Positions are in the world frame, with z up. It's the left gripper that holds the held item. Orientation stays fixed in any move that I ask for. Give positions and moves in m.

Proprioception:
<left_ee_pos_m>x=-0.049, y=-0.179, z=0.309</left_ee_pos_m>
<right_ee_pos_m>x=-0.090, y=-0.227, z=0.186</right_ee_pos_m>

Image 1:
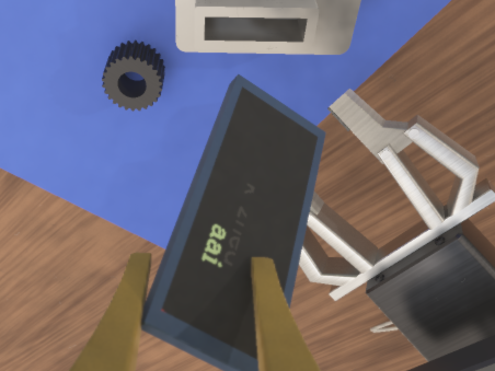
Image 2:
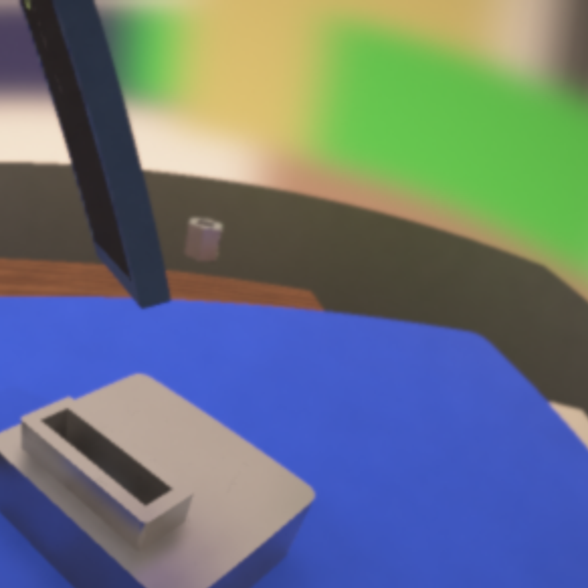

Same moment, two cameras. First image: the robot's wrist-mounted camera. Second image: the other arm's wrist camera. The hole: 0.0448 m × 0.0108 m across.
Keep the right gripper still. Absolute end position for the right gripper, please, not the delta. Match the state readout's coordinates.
x=-0.090, y=-0.227, z=0.186
